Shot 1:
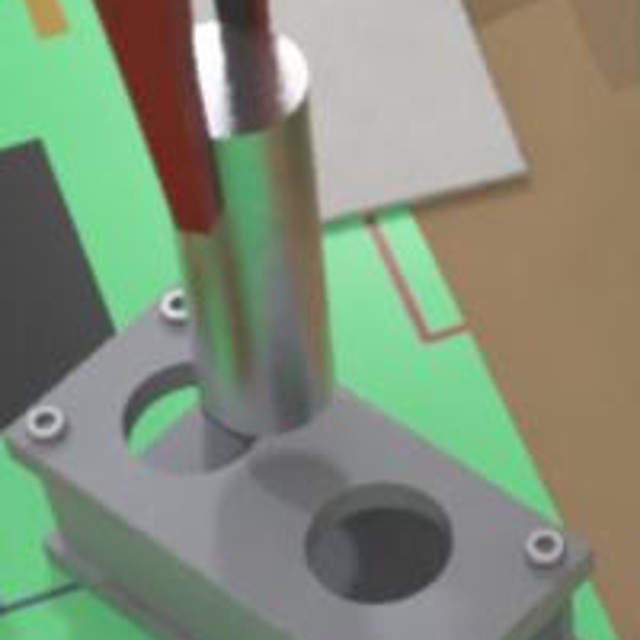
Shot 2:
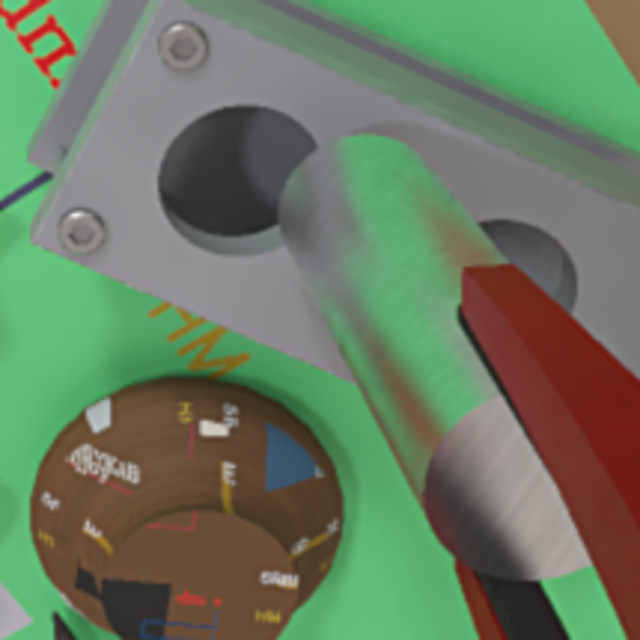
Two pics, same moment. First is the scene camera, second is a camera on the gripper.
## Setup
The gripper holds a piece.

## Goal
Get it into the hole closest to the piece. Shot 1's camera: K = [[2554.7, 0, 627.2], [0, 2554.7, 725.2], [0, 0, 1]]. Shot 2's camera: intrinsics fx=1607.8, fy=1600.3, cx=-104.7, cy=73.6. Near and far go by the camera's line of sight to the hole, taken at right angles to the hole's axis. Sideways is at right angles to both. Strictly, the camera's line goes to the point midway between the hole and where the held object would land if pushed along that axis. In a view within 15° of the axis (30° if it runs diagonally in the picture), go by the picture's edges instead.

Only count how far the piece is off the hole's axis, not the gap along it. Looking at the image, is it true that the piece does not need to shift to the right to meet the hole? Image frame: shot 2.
Yes

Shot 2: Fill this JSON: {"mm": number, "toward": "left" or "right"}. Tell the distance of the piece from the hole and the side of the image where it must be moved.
{"mm": 13.3, "toward": "left"}

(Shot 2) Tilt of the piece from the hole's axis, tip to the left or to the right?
Left

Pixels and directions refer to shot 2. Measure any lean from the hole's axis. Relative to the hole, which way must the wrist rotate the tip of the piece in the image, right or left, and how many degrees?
Right, 3 degrees
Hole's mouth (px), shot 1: (193, 417)
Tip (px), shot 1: (267, 381)
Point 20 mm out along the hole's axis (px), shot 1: (173, 338)
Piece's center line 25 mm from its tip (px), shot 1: (253, 277)
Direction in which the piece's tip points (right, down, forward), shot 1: [-0.04, 0.52, 0.85]
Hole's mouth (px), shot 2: (241, 182)
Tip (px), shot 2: (359, 210)
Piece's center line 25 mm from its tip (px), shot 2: (413, 293)
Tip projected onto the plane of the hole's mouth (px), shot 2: (342, 175)
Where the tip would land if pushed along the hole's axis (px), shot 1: (277, 426)

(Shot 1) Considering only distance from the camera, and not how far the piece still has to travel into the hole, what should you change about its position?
Move it farther from the camera

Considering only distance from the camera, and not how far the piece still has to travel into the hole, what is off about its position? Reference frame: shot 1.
It is too close to the camera

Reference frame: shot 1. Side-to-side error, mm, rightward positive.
12.9 mm

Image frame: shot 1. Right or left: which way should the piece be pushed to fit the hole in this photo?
It should be pushed to the left.
